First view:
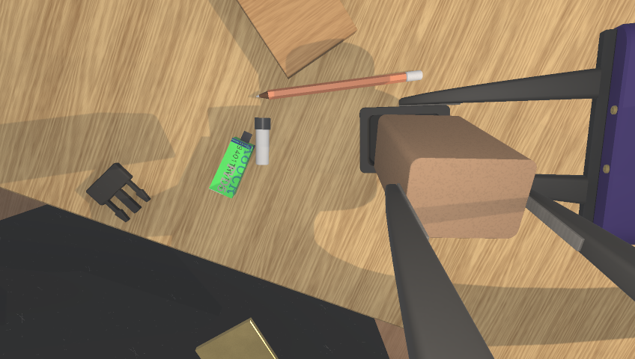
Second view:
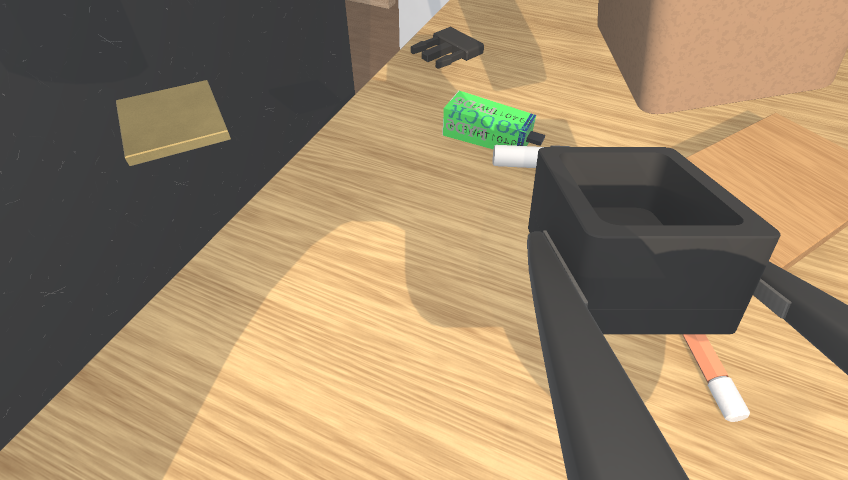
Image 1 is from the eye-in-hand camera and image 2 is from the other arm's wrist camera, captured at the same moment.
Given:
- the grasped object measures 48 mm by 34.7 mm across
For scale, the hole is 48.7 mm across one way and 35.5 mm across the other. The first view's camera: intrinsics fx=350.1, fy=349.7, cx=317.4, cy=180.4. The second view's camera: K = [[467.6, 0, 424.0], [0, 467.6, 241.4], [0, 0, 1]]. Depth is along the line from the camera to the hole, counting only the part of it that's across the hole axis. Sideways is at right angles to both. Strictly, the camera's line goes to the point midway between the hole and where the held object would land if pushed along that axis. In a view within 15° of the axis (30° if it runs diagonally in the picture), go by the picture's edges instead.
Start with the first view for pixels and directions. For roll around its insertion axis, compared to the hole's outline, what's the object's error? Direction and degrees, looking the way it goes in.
Clockwise 4°

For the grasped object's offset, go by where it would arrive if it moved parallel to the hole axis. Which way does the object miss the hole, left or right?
right

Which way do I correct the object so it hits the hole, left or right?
left

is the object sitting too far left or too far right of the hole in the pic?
too far right

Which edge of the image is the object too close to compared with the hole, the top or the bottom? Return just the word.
top

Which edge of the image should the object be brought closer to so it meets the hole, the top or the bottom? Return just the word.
bottom

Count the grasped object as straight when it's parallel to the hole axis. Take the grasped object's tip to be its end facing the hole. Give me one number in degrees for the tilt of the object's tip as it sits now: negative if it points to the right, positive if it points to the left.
+14°

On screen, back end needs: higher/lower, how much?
Higher, 12°

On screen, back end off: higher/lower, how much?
Lower, 12°

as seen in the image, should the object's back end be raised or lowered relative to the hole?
it should be raised.
